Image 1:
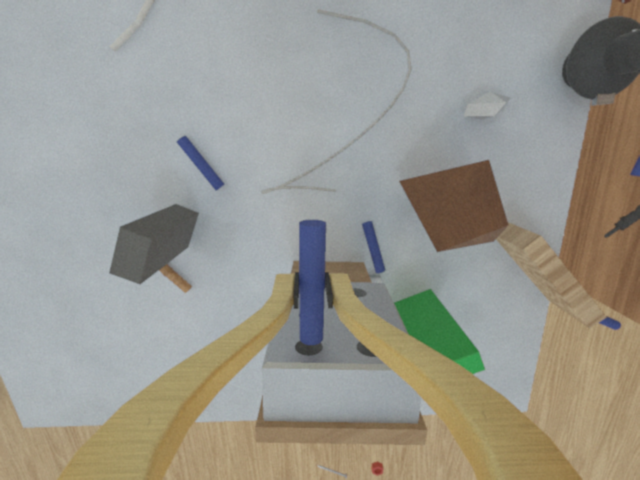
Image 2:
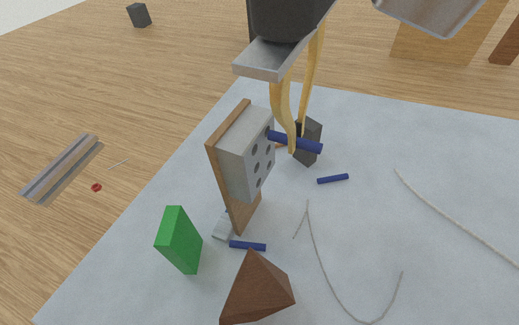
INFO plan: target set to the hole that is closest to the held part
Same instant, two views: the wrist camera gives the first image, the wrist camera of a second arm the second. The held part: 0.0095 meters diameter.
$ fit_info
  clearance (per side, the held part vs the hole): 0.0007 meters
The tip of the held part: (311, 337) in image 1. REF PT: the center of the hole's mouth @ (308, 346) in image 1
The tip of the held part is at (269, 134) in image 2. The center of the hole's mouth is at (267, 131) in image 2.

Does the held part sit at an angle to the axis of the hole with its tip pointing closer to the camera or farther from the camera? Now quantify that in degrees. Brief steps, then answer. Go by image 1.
If it were straight, the held part would be seen about 56° from end-on
It's seen about 54° from end-on
Its rear end leans 56 - 54 = 2° closer to the camera, so its tip points farther from the camera
Answer: 2° farther

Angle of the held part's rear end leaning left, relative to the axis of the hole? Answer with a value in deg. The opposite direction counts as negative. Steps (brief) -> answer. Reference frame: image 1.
Tip at (311, 337)
30 mm back along its center line: (312, 267)
If it were straight, that would be at (312, 266)
The difference has a component of 0.3 px left
At about 2.76 px/mm, that's 0.3 / 2.76 = 0.1 mm
Its rear end leans asin(0.1 / 30) = 0° that way
Answer: 0

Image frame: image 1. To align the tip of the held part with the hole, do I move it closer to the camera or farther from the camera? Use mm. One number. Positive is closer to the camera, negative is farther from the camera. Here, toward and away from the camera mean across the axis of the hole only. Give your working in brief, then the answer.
Image 1: tip at (311, 337), hole at (308, 346)
Image 2: tip at (269, 134), hole at (267, 131)
Let g be the gap along the axis, d the offset away from image 1's camera, and s the offset to the right in image 1
s ≈ 1.0 mm
In image 1 it looks 3.5 mm out along the axis: 0.81 g + 0.58 d = 3.5
In image 2 it looks 2.3 mm across the axis (down is positive): 0.67 d + 0.74 s = 2.3
Solving: g = 2.7 mm, d = 2.3 mm
Answer: 2.3

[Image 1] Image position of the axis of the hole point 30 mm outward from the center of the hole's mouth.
(309, 275)

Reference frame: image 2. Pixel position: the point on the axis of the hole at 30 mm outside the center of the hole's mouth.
(299, 140)

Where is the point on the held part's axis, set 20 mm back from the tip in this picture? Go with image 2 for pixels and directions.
(290, 140)

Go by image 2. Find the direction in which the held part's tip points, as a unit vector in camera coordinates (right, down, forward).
[-0.89, -0.28, 0.37]

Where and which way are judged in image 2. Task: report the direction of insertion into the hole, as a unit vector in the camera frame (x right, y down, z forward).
[-0.89, -0.30, 0.35]

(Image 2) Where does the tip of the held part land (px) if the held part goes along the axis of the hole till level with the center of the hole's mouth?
(266, 134)

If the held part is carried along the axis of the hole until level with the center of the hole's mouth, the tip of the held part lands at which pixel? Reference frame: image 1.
(311, 343)

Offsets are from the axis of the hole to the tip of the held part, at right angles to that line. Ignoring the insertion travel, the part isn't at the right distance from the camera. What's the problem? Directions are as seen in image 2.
It's too far from the camera.

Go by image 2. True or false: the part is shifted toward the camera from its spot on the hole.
False
